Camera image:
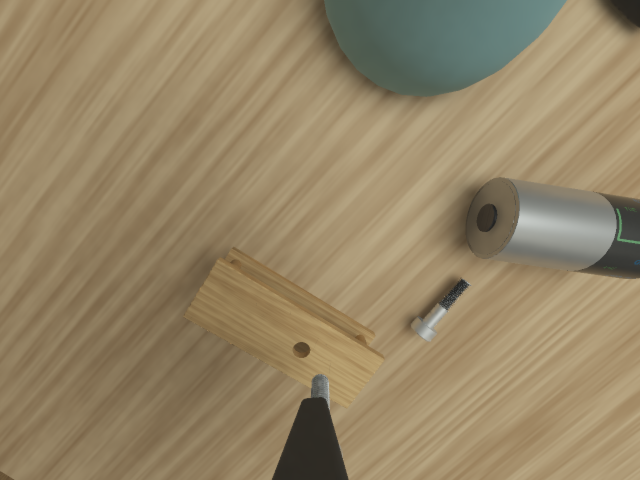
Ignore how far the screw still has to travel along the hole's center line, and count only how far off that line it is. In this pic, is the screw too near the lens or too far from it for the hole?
Too near
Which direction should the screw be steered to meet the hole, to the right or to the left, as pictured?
It should be steered to the left.
